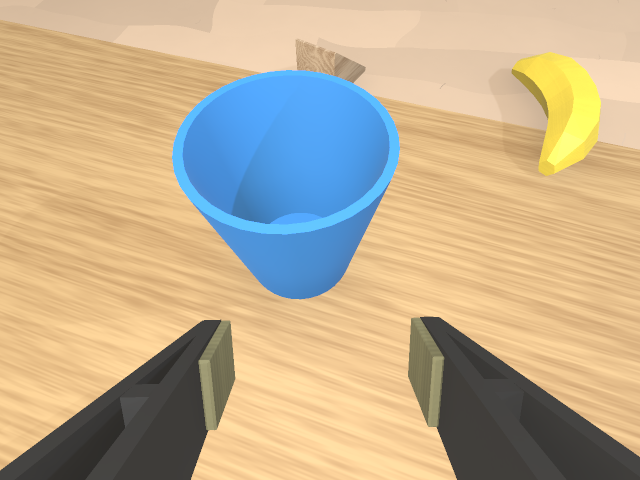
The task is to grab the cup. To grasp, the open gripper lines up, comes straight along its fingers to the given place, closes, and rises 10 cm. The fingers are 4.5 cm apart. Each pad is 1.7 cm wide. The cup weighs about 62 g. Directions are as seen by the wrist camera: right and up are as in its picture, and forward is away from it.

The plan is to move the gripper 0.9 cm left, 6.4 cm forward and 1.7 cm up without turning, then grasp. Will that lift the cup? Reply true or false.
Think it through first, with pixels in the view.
Open fingertips: [249, 264] and [351, 262]
Their height above the table: 3.4 cm
Way in: a finger hits the cup at [241, 254].
Answer: false

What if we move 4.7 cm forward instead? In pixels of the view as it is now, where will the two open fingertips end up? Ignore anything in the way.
[263, 311] and [378, 310]
